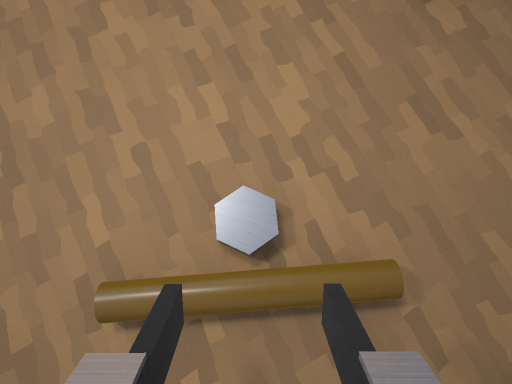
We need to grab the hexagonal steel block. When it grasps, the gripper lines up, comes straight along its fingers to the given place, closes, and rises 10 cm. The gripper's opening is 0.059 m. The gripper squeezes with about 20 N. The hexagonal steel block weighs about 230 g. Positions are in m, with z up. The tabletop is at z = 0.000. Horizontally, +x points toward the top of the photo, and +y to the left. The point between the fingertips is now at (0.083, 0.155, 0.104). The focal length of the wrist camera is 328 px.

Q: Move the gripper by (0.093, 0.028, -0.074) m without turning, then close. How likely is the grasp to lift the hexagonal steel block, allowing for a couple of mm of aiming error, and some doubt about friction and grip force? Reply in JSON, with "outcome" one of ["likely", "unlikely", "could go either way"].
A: {"outcome": "unlikely"}
